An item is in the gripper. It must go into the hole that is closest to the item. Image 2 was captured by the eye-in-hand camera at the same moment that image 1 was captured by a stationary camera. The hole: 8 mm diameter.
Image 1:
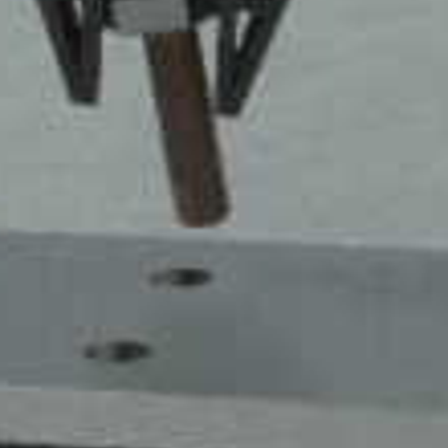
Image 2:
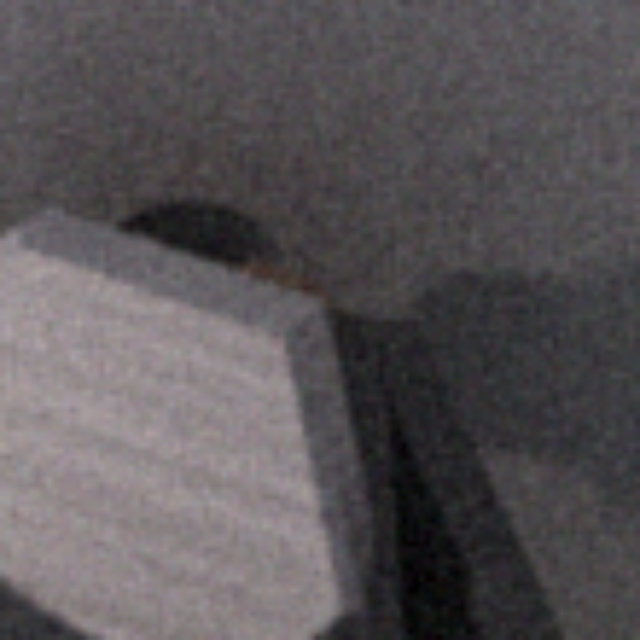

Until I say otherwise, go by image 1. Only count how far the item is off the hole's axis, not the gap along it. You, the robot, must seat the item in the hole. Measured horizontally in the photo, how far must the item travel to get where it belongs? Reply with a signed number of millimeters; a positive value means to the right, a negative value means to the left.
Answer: -3 mm

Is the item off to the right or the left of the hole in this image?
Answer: The right

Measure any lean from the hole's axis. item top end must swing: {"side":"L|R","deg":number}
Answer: {"side":"R","deg":8.5}
